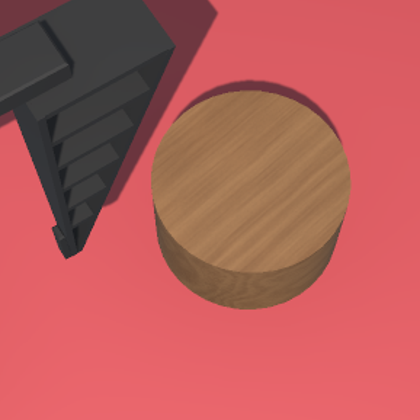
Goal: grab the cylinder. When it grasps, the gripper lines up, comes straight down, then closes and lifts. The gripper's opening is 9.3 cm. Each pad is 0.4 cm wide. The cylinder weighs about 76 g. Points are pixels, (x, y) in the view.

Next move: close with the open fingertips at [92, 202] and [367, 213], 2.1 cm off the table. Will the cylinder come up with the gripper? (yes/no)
yes
